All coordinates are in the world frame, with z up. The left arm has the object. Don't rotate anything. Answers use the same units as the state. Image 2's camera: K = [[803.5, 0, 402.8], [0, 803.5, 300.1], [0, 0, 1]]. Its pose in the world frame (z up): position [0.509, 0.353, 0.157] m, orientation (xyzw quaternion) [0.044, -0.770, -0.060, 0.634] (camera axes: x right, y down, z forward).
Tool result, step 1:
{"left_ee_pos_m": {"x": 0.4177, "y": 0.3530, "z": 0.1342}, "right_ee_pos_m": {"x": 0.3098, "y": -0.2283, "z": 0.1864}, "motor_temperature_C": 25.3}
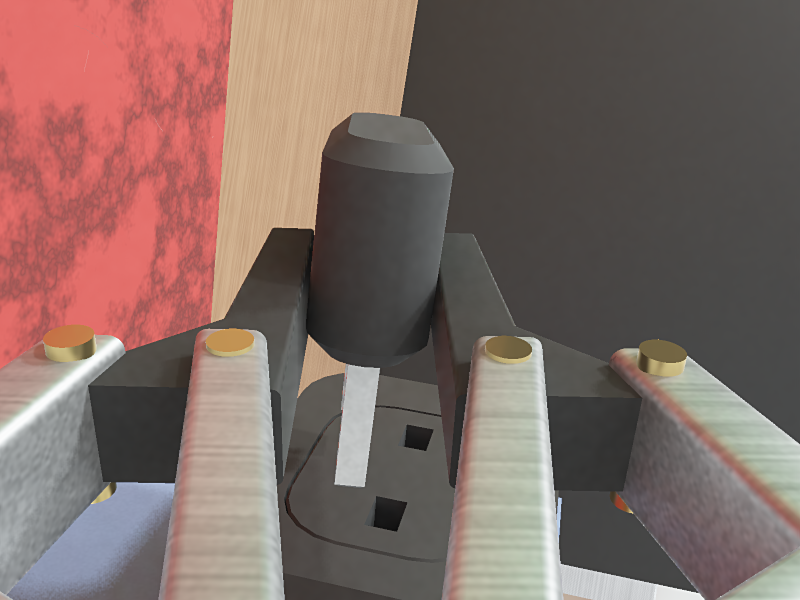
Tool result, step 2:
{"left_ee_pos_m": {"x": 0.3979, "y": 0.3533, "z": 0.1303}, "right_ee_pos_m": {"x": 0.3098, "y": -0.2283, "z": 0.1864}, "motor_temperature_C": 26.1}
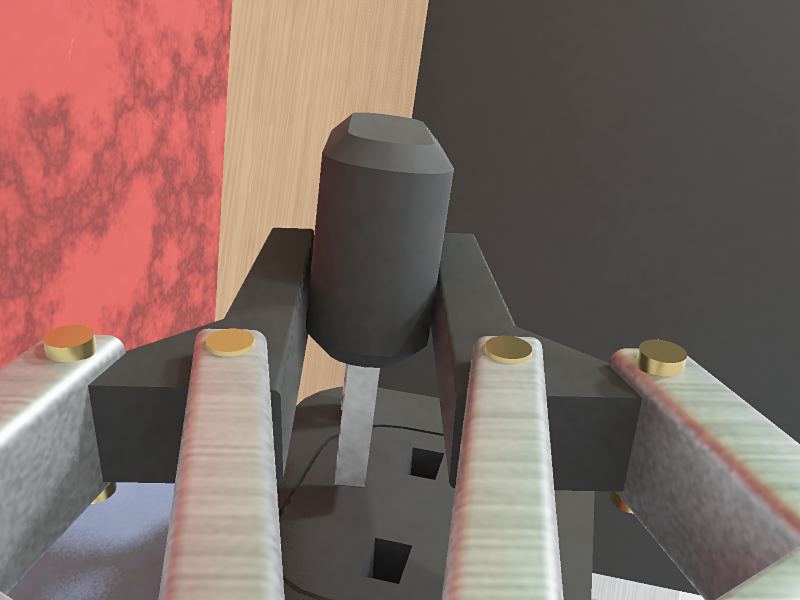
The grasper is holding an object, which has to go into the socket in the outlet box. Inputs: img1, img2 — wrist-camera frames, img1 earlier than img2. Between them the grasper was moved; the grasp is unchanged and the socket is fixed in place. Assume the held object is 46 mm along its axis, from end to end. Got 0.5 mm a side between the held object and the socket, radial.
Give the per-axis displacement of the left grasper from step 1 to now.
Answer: {"x": -0.0198, "y": 0.0003, "z": -0.0039}
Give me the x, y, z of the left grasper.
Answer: {"x": 0.3979, "y": 0.3533, "z": 0.1303}
